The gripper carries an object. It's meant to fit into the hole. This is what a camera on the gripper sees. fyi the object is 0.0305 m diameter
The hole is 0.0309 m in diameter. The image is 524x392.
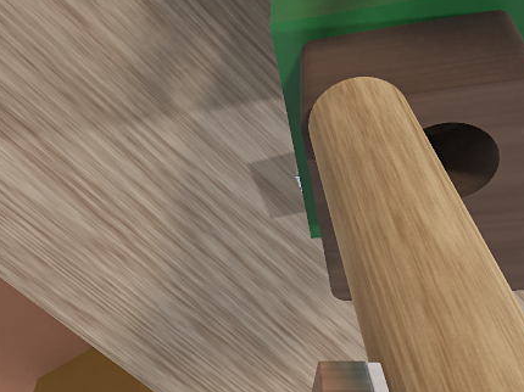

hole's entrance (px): [446, 163]
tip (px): [358, 122]
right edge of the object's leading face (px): [409, 109]
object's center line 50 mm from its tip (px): [395, 214]
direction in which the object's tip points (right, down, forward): [0.07, -0.49, 0.87]
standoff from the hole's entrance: 2.4 mm
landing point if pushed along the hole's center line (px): [358, 118]

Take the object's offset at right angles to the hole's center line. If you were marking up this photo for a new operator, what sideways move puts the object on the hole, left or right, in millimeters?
Right, 23.0 mm

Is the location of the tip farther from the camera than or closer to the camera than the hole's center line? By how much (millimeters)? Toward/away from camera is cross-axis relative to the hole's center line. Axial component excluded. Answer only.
closer, 23.1 mm

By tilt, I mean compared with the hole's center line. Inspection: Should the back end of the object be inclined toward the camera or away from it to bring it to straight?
The back end should be inclined 5° away from the camera.

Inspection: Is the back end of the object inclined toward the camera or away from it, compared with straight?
The back end is inclined 5° toward the camera.

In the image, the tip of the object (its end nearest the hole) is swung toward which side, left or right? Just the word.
left

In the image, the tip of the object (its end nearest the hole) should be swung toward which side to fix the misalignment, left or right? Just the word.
right
